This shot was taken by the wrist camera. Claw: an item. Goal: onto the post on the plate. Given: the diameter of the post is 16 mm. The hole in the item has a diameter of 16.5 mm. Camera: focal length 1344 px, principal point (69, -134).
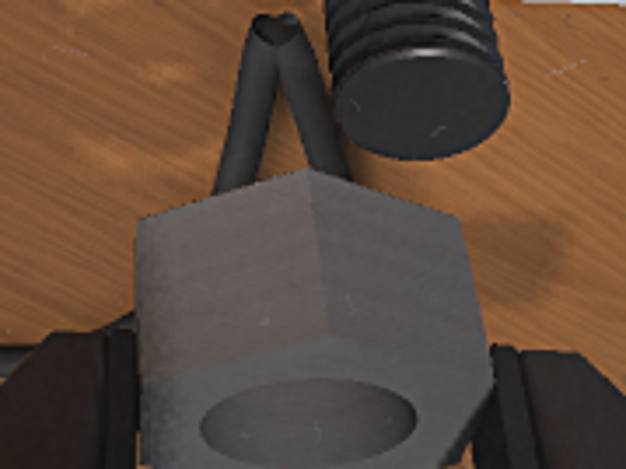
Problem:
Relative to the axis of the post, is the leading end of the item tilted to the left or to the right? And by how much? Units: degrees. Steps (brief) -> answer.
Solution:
Leading end at (288, 262)
10 mm back along its center line: (302, 379)
If it were straight, that would be at (295, 374)
The difference has a component of 6.1 px to the right
At about 12.94 px/mm, that's 6.1 / 12.94 = 0.5 mm
Its tail end leans asin(0.5 / 10) = 3° that way, so its leading end points to the left
=> Left, 3°
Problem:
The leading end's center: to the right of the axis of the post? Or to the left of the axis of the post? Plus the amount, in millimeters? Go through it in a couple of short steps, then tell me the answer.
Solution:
Leading end at (288, 262), post at (422, 110)
Gap along the axis ≈ 14.3 mm
Pushed straight on, it lands at (280, 127)
Its miss has a component of 143.3 px to the left
Scale that way ≈ 11.26 px/mm
Offset = 143.3 / 11.26 = 12.7 mm
=> Left, 12.7 mm
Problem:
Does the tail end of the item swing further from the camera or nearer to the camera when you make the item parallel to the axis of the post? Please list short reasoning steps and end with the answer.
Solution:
Leading end at (288, 262)
10 mm back along its center line: (302, 379)
If it were straight, that would be at (295, 374)
The difference has a component of 6.3 px further from the camera
At about 6.82 px/mm, that's 6.3 / 6.82 = 0.9 mm
Its tail end leans asin(0.9 / 10) = 5° that way, so its leading end points nearer to the camera
=> Nearer
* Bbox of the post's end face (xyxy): [340, 56, 506, 161]
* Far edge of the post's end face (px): (425, 160)
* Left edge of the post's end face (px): (340, 116)
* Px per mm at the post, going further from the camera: 7.2
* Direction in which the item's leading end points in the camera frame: [0.01, -0.71, 0.71]
